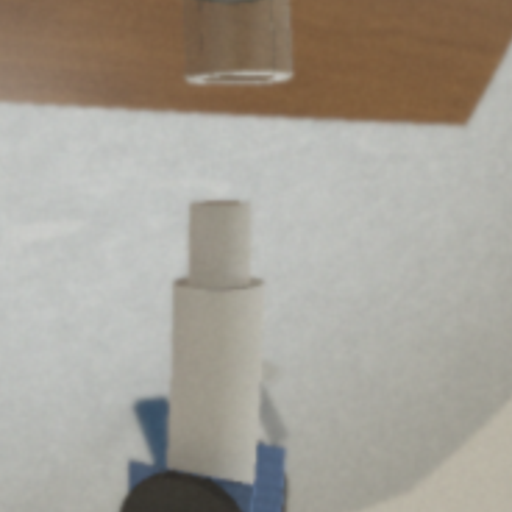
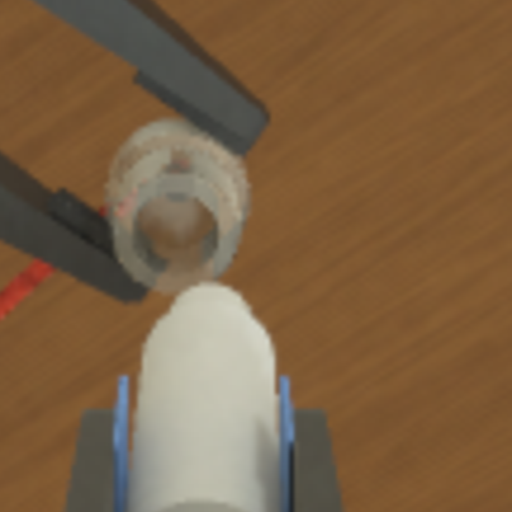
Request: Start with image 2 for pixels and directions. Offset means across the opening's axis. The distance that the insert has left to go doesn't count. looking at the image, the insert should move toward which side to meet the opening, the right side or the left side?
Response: the left side

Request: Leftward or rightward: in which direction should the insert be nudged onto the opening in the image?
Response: Leftward

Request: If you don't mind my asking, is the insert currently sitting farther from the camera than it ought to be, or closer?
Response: farther

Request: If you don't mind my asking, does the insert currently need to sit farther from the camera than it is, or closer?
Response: closer
